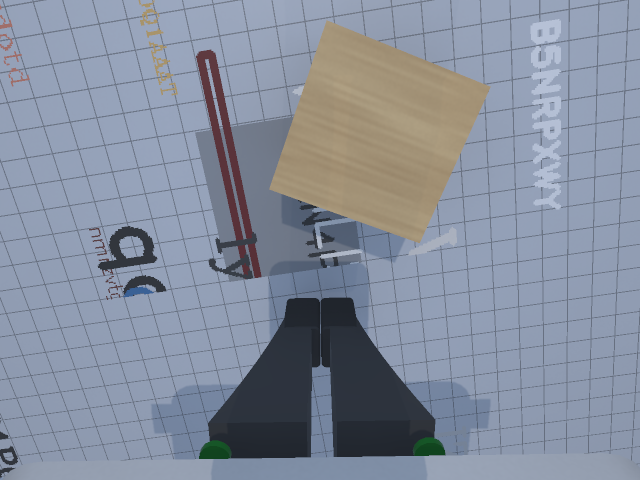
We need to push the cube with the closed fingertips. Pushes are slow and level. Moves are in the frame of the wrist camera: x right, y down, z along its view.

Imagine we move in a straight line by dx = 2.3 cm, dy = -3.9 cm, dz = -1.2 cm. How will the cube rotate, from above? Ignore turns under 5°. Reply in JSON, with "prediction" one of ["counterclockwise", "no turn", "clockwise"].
{"prediction": "counterclockwise"}

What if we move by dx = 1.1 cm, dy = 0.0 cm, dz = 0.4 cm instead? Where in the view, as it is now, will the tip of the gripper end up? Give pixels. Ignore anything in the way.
(354, 314)
